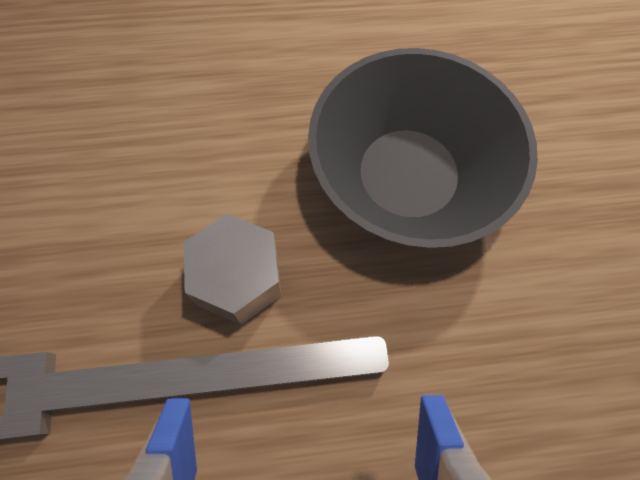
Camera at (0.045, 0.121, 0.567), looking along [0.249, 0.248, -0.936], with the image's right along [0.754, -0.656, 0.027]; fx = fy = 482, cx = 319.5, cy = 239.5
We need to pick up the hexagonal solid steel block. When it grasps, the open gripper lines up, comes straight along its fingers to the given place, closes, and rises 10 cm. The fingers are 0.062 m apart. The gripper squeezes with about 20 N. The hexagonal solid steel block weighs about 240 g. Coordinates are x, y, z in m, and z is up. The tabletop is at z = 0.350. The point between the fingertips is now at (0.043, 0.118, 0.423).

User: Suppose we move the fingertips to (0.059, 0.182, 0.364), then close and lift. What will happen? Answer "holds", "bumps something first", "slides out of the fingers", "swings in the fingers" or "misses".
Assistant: holds

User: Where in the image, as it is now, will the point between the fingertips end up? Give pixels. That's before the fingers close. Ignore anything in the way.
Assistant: (239, 282)

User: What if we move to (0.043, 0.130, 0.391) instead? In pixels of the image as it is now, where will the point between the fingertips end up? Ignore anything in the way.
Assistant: (283, 402)

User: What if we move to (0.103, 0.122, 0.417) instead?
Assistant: (440, 290)

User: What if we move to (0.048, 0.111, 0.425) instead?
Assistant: (338, 442)
